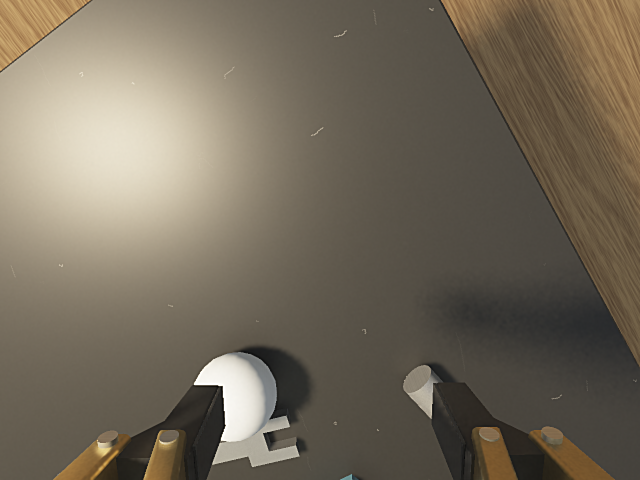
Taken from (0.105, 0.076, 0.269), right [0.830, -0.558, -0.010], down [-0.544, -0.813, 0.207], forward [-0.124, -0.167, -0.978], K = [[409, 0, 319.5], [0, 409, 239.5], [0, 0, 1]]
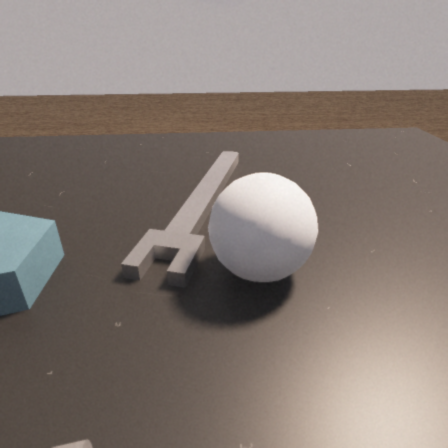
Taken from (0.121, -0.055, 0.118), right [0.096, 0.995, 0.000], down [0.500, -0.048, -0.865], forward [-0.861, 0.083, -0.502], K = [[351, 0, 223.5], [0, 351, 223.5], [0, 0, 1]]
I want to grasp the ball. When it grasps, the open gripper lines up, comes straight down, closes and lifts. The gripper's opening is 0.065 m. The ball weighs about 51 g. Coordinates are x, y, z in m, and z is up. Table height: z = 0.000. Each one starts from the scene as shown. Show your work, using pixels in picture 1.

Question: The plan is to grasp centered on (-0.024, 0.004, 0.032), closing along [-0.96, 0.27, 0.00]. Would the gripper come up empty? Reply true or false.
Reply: Open fingertips: (170, 379) and (265, 350)
Their height above the table: 0.032 m
Way in: clear.
The fingers overlap it by 0.015 m from their tips.
They meet a corner or a slope.
That's too steep for friction to hold.
Answer: true

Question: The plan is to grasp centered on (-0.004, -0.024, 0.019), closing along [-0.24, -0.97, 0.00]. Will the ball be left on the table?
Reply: Open fingertips: (253, 329) and (288, 412)
Their height above the table: 0.019 m
Way in: clear.
The fingers overlap it by 0.028 m from their tips.
They meet a corner or a slope.
That's too steep for friction to hold.
Answer: Yes.
